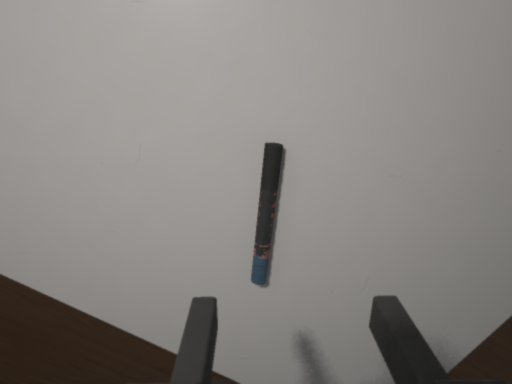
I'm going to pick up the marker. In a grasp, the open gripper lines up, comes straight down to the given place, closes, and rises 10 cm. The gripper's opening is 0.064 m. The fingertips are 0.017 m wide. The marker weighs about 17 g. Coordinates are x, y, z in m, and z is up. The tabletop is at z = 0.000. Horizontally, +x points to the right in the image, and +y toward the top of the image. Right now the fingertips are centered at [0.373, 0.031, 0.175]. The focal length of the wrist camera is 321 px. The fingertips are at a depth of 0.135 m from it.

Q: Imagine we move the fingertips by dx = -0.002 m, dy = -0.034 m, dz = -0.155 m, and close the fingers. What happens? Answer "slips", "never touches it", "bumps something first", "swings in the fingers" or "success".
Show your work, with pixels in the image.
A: Open fingertips: [234, 224] and [304, 224]
Their height above the table: 0.019 m
Way in: clear.
Between the pads: nothing. They close 0.003 m short of it.
Answer: never touches it

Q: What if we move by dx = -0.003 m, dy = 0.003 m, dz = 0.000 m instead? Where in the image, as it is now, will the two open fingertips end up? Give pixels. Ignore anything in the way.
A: [210, 306] and [364, 305]

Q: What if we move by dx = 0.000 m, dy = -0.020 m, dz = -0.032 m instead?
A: [225, 301] and [344, 300]
